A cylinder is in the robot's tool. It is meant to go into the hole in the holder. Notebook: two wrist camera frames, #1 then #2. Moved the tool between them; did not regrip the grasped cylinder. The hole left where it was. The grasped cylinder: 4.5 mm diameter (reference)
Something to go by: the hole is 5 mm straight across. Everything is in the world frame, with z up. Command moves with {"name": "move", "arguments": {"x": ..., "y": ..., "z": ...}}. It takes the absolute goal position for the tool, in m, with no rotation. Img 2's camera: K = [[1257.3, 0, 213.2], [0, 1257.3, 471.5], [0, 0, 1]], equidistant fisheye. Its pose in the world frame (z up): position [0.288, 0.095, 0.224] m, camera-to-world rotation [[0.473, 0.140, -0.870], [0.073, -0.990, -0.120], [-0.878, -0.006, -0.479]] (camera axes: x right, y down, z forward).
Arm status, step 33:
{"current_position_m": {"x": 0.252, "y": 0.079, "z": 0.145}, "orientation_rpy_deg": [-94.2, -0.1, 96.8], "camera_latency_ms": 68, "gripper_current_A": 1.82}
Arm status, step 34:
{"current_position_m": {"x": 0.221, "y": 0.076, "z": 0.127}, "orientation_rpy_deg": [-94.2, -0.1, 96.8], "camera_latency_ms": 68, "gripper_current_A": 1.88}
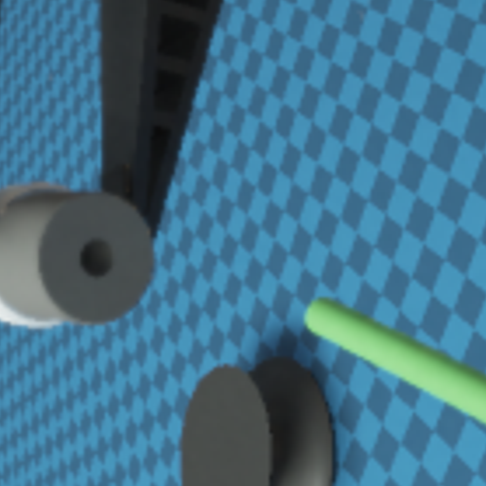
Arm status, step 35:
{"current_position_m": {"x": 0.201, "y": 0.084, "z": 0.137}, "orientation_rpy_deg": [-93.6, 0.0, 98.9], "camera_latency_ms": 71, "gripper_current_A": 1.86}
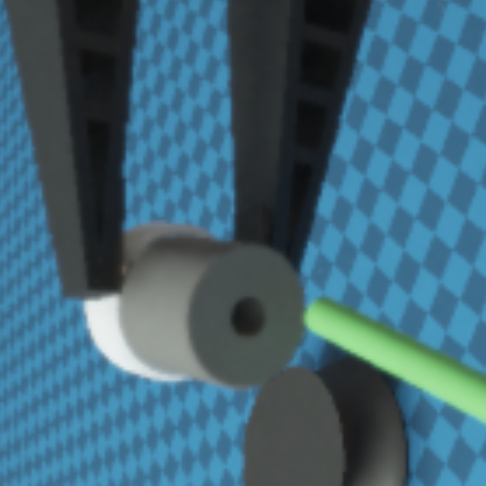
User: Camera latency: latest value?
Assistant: 71 ms
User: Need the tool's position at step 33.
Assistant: {"x": 0.252, "y": 0.079, "z": 0.145}
